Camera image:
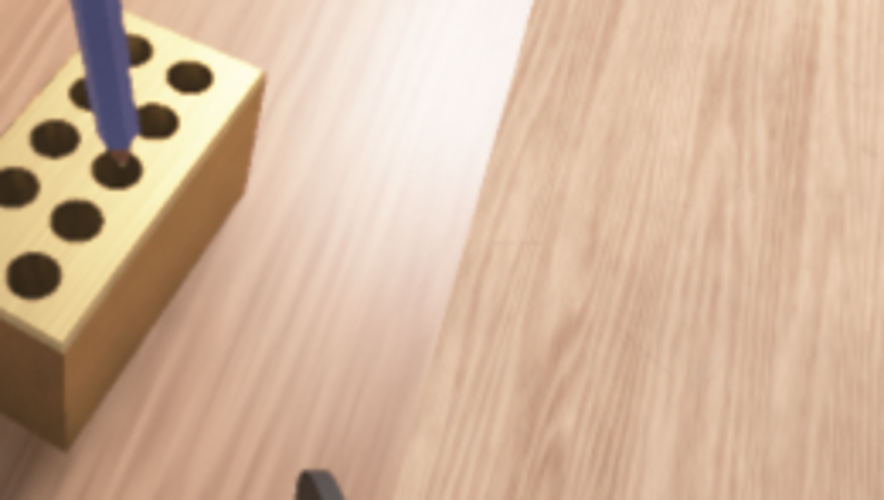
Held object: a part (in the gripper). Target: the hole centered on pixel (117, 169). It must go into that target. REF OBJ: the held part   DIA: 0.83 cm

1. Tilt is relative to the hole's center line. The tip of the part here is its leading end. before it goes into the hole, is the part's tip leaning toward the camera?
no
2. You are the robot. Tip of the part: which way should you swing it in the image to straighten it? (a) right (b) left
b
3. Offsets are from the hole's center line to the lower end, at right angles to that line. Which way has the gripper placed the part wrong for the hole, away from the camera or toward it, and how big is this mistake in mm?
Toward the camera, 21.2 mm.
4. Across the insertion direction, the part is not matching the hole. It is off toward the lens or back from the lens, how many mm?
Toward the lens, 21.2 mm.
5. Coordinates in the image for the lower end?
[123, 165]
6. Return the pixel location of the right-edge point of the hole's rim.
[144, 170]
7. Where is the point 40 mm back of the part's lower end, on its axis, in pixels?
[102, 40]
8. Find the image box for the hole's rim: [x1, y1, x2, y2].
[90, 148, 144, 190]
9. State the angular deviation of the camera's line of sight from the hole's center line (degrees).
38°
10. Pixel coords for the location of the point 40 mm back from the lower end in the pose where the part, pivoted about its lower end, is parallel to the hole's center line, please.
[129, 19]
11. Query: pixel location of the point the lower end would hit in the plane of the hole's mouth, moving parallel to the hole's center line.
[119, 245]
